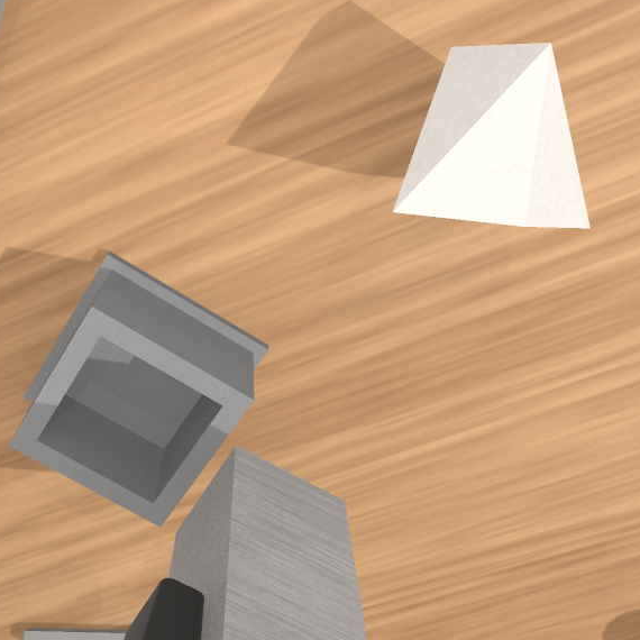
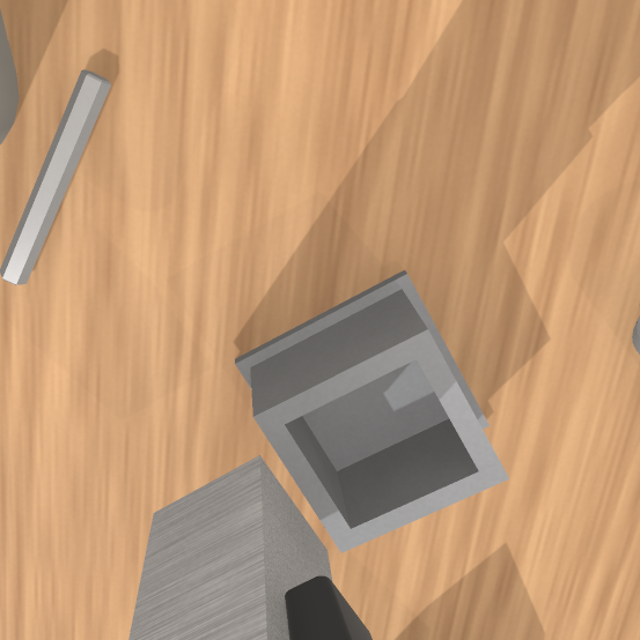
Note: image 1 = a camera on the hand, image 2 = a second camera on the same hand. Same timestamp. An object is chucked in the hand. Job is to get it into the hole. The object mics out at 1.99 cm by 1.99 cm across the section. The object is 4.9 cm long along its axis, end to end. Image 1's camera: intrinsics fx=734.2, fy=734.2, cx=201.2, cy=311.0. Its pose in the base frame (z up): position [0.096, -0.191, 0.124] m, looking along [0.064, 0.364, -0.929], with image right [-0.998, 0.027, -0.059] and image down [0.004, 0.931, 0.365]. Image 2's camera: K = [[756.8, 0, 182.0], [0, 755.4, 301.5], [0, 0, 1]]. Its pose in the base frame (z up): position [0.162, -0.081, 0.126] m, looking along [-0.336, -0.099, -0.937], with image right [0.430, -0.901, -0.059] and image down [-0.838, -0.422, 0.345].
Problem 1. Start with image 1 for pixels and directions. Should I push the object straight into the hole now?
No. Twist the object 3° clockwise, as seen from its rear end. Shift the object 23 mm left and 11 mm closer to the camera. Then guide it straight in.

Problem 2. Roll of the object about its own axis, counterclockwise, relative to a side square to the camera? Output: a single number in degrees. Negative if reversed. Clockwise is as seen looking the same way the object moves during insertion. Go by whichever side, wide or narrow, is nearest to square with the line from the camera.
-30
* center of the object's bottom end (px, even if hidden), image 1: x=258, y=513
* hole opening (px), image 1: x=128, y=423
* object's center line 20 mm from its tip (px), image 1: x=257, y=606
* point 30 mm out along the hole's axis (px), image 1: x=91, y=544
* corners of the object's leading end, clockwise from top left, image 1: x=237, y=448, x=337, y=498, x=278, y=573, x=183, y=527
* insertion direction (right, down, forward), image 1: [0.06, -0.36, 0.93]
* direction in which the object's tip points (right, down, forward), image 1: [0.08, -0.39, 0.92]
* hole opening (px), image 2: x=382, y=448
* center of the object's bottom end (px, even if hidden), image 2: x=240, y=528
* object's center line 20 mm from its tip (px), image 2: x=239, y=616
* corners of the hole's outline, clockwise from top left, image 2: x=284, y=424, x=416, y=359, x=478, y=471, x=350, y=529
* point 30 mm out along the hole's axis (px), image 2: x=429, y=579
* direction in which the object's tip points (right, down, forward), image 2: [0.08, -0.31, 0.95]
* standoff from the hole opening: 4 mm
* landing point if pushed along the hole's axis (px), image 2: x=239, y=512
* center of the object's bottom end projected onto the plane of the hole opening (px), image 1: x=258, y=498
